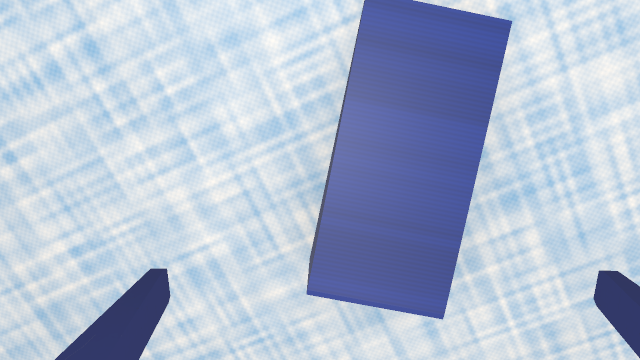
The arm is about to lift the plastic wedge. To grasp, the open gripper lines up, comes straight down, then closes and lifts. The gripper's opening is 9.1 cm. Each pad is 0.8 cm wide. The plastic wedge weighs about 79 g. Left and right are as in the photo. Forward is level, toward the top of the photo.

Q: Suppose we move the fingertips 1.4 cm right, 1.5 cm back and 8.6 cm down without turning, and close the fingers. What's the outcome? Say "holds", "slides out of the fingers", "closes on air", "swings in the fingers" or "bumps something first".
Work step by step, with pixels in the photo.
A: Open fingertips: (277, 198) and (517, 198)
Their height above the table: 1.0 cm
Way in: clear.
The fingers overlap it by 1.1 cm from their tips.
Width at the pads: 5.4 cm
Once gripped, the pads press on it about 10° from head-on.
Weight: about 79 g
Center of mass: (394, 192), 0.3 cm horizontally from the middle of where it's gripped
The pads can hold that.
Answer: holds

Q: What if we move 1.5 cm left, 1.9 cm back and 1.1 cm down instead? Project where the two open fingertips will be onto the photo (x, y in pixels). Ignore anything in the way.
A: (131, 325) and (500, 328)

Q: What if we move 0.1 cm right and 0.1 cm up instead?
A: (172, 285) and (605, 288)

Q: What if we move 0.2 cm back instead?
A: (169, 291) and (594, 293)

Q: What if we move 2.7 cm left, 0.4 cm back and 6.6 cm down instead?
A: (148, 190) and (417, 191)

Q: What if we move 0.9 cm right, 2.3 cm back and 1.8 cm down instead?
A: (233, 321) and (583, 323)

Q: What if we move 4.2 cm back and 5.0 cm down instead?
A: (226, 315) and (500, 317)
